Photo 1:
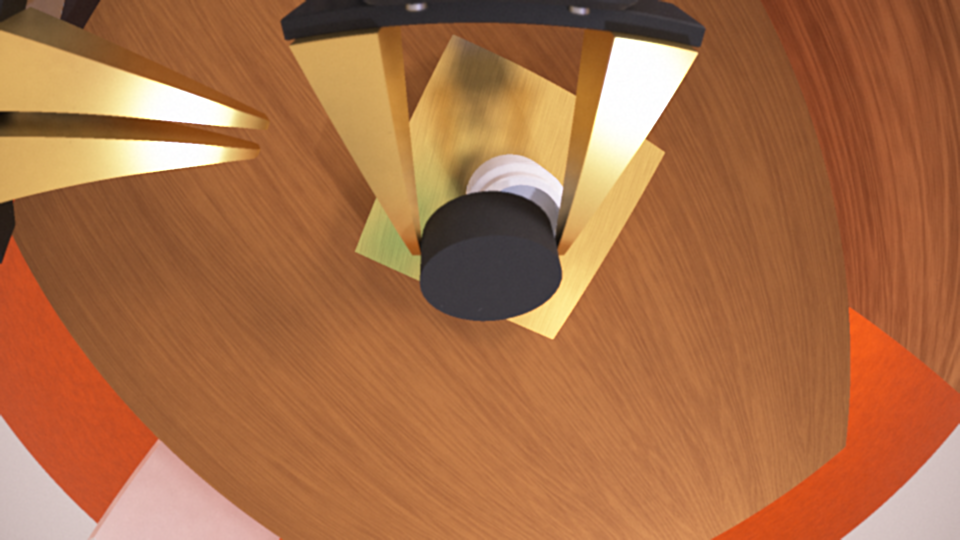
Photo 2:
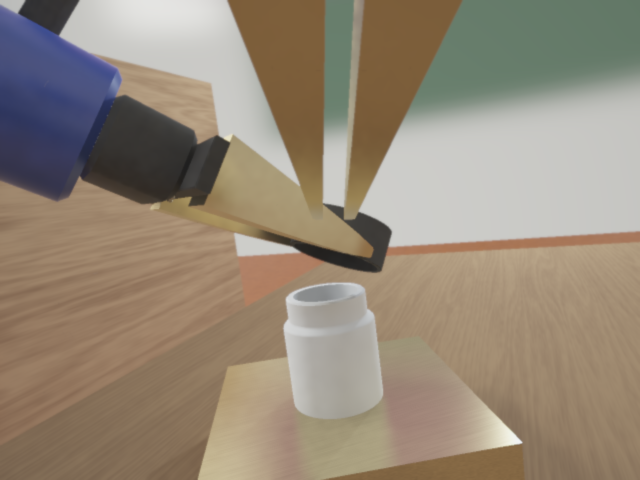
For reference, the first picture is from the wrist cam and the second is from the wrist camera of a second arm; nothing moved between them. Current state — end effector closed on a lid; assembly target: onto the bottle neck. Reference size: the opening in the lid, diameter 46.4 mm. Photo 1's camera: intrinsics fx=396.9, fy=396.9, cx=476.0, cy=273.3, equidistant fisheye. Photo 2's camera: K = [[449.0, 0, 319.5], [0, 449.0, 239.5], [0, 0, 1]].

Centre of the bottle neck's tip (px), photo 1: (521, 226)
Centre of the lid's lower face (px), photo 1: (487, 240)
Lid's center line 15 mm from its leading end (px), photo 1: (490, 270)
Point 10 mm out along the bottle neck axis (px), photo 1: (523, 232)
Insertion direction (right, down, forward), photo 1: [0.00, -0.38, 0.93]
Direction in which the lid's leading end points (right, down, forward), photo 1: [-0.05, -0.79, 0.61]
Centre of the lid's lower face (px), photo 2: (335, 258)
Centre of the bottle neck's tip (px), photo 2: (325, 292)
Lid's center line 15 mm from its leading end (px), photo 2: (343, 231)
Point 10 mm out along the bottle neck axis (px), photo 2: (322, 275)
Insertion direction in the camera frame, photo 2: [0.13, 0.98, 0.13]
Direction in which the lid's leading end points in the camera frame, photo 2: [-0.29, 0.94, -0.19]
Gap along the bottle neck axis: 21.4 mm
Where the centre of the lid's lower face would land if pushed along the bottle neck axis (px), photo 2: (340, 296)
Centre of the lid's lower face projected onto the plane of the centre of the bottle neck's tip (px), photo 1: (486, 225)
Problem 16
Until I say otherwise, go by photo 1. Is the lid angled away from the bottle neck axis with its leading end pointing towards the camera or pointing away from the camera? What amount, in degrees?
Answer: 30 deg towards
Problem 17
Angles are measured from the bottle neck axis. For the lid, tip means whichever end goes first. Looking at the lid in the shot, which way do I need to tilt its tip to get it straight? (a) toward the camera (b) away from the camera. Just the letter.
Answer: b
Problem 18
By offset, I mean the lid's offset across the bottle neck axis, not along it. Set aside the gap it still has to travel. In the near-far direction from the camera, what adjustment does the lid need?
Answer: Move it farther from the camera.
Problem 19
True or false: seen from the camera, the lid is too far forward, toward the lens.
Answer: True
